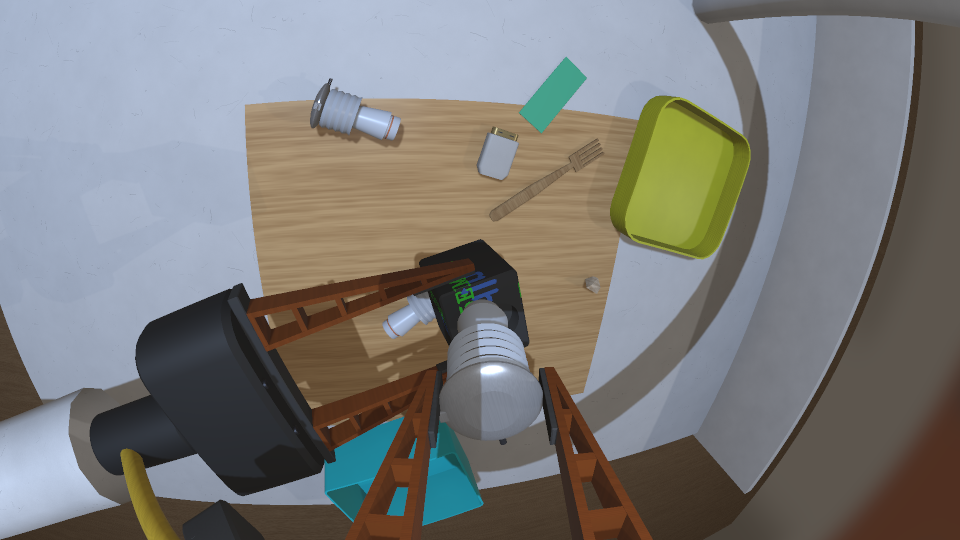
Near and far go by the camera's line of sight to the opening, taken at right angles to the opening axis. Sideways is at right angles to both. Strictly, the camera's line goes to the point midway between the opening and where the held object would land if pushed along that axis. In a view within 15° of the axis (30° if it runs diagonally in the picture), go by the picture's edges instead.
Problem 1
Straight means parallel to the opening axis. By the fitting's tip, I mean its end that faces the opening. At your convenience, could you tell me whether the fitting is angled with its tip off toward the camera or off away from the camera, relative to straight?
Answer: Away
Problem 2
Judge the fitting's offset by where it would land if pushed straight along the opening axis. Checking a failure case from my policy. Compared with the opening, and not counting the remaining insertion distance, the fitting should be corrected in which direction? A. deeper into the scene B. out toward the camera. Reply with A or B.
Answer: A
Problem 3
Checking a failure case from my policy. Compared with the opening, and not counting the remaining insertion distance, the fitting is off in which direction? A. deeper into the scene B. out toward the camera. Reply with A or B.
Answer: B
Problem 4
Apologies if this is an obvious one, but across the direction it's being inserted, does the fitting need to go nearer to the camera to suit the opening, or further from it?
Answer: further
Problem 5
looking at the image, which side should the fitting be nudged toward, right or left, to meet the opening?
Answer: right
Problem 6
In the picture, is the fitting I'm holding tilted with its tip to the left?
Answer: No
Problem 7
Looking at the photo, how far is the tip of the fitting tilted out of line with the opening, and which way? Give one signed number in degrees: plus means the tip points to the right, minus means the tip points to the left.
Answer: 14°
